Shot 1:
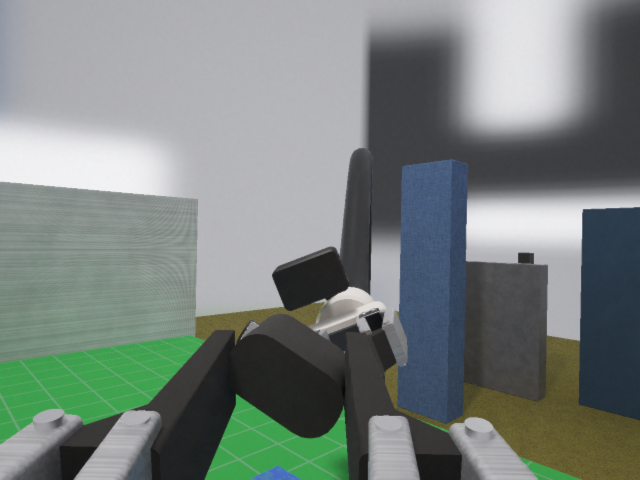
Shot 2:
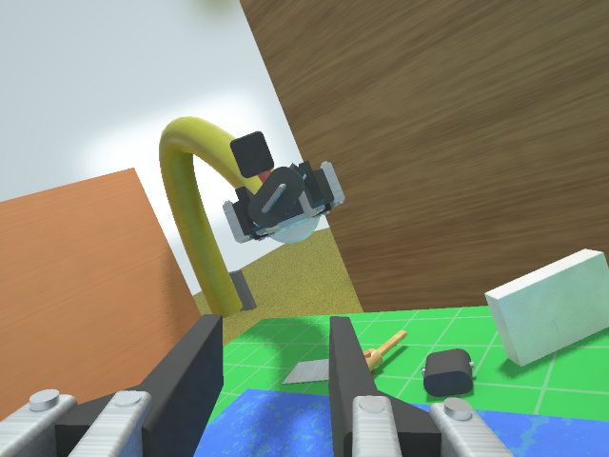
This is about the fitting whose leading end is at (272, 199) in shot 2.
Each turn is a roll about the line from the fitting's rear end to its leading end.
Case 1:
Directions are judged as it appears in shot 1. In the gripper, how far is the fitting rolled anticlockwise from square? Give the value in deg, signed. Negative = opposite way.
-31
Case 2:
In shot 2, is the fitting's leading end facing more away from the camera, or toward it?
toward
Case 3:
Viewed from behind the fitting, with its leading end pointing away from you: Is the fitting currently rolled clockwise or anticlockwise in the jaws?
clockwise
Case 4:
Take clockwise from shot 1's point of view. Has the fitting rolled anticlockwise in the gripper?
no
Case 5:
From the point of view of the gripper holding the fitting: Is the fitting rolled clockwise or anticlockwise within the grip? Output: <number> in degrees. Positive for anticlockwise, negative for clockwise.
-31
